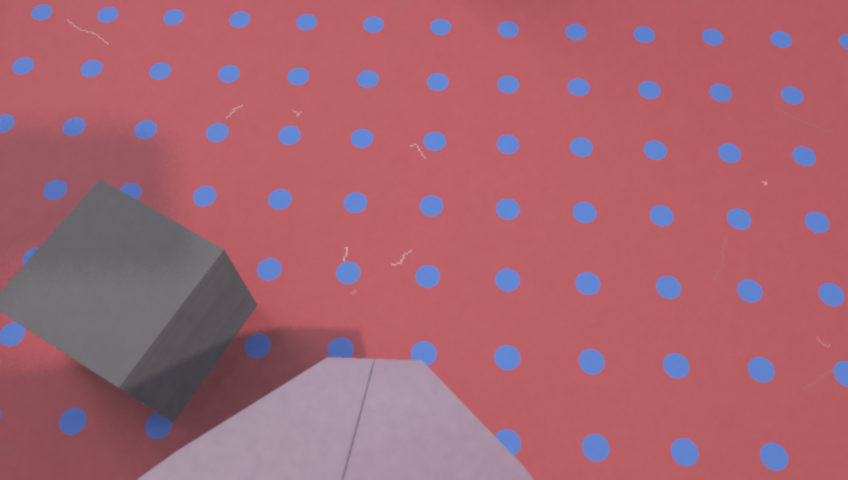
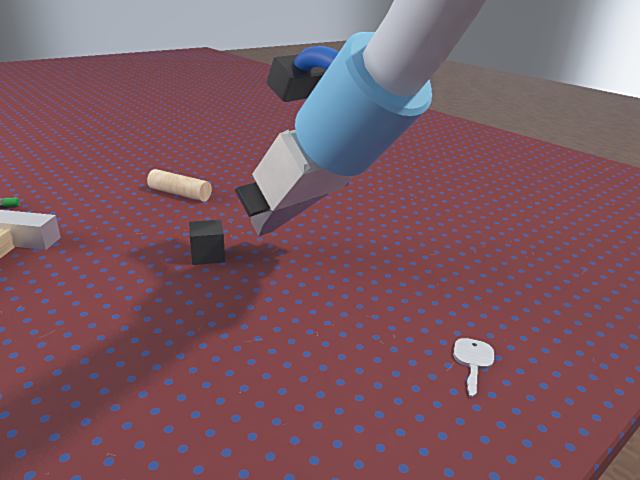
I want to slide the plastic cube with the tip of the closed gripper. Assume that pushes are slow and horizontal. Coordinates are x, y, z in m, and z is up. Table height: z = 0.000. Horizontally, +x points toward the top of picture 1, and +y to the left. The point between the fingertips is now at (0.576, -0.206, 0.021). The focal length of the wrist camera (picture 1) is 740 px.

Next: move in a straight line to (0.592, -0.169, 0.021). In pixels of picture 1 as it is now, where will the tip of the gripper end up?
(171, 310)

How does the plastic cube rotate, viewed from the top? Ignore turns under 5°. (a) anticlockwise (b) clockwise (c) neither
c

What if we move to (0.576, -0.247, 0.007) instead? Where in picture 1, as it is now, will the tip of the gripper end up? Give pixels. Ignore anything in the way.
(592, 414)

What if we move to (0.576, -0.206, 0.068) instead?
(348, 301)
